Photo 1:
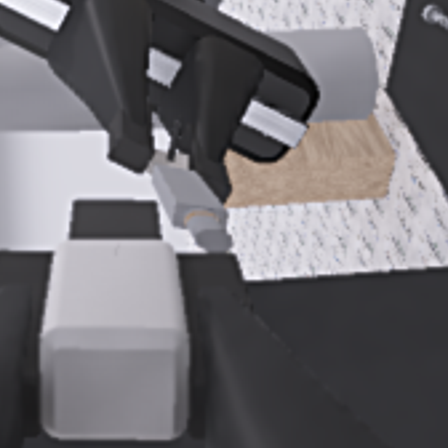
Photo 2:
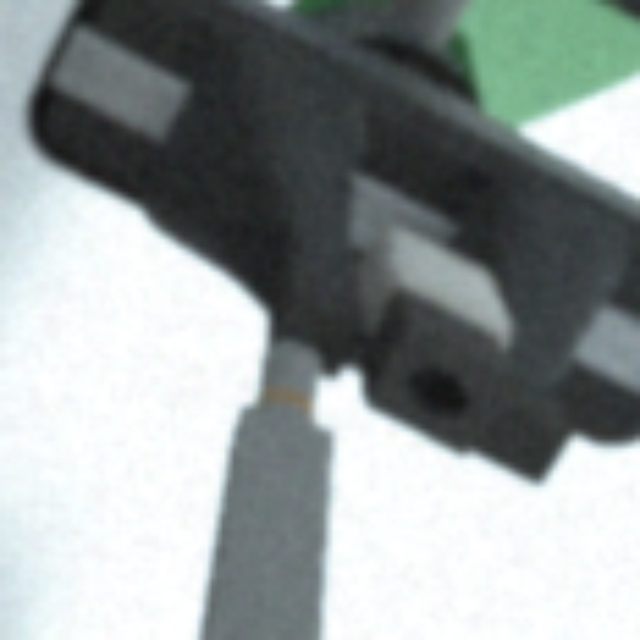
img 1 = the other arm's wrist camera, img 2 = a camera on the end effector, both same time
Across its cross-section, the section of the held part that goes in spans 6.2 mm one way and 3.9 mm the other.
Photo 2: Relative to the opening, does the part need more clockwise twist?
Yes.
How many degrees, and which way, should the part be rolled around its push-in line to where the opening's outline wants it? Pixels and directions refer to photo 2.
11° clockwise.
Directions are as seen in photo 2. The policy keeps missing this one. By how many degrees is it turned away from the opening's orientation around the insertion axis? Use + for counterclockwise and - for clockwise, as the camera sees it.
11°
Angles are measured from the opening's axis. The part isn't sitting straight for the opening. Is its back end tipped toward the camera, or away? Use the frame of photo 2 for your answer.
Away
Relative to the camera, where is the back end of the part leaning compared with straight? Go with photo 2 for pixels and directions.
Away from the camera
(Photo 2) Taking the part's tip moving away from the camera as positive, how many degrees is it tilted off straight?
-11°
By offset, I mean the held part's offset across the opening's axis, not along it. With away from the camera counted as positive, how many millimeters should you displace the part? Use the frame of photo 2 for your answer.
6 mm
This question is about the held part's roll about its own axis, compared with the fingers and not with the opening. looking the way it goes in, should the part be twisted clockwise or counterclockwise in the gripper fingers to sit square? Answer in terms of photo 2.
counterclockwise
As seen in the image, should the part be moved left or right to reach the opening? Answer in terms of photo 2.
Right
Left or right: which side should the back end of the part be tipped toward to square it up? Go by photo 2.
Right
